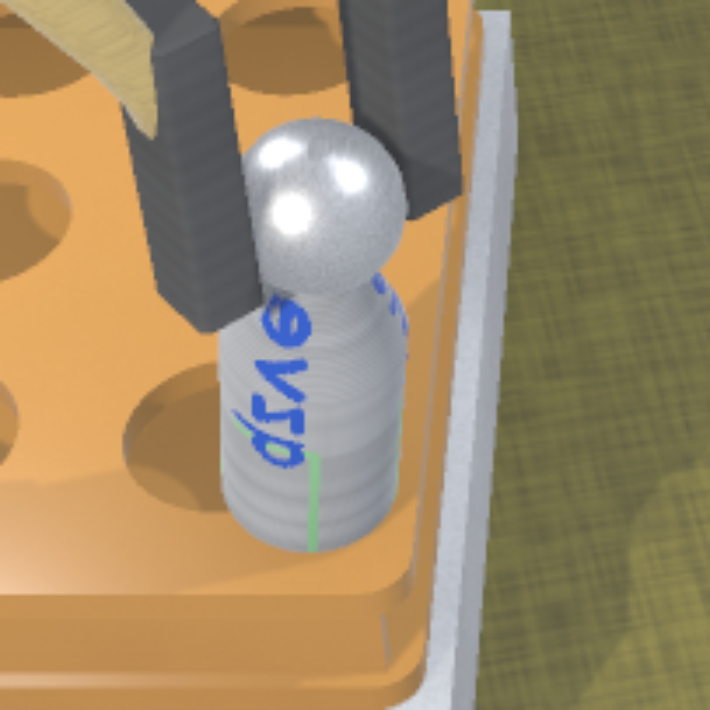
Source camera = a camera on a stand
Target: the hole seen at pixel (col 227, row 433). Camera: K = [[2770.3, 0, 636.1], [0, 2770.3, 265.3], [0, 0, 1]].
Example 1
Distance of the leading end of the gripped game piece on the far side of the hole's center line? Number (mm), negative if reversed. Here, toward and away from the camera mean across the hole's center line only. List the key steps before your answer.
Bottom at (310, 481), hole at (227, 433)
Gap along the axis ≈ 2.4 mm
Pushed straight in, it lands at (312, 497)
Its miss has a component of 77.1 px closer to the camera
Scale that way ≈ 6.97 px/mm
Offset = 77.1 / 6.97 = 11.1 mm
=> -11.1
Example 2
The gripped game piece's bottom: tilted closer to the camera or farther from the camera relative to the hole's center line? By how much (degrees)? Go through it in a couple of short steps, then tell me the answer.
If it were straight, the gripped game piece would be seen about 43° from end-on
It's seen about 34° from end-on
Its top leans 43 - 34 = 9° closer to the camera, so its bottom points farther from the camera
=> farther, 9°
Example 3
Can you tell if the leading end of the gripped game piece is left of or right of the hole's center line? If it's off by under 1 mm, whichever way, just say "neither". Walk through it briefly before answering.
Bottom at (310, 481), hole at (227, 433)
Gap along the axis ≈ 2.4 mm
Pushed straight in, it lands at (312, 497)
Its miss has a component of 73.0 px right
Scale that way ≈ 9.7 px/mm
Offset = 73.0 / 9.7 = 7.5 mm
=> right
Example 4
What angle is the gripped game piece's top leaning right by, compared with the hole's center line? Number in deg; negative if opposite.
+5
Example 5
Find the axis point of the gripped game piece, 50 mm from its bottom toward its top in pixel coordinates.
(318, 164)
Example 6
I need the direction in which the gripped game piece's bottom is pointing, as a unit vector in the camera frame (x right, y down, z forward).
[-0.11, 0.62, 0.78]
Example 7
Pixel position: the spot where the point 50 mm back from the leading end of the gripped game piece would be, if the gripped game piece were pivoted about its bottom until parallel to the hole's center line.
(251, 105)
